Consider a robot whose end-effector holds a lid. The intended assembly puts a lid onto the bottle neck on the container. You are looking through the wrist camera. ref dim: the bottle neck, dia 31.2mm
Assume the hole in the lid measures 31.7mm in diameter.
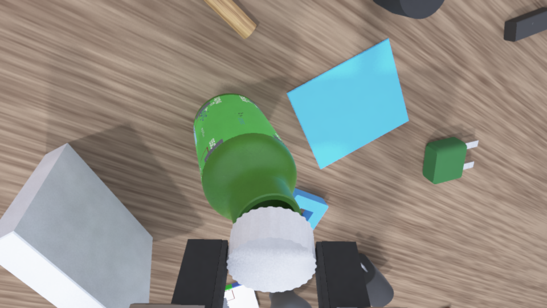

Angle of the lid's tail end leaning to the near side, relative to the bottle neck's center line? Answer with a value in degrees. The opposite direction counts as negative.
-4

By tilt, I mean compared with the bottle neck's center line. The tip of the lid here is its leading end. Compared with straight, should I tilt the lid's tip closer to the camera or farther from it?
Farther from the camera.

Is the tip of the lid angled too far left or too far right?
Too far right
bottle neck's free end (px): [269, 223]
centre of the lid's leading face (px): [272, 235]
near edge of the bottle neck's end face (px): [258, 198]
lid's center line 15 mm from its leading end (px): [271, 265]
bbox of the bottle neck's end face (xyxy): [236, 195, 300, 249]
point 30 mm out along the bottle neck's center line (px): [289, 272]
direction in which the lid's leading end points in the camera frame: [0.01, -0.59, 0.81]
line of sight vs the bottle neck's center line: 41 deg
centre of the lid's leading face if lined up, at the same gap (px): [273, 233]
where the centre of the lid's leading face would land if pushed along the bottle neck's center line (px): [267, 225]
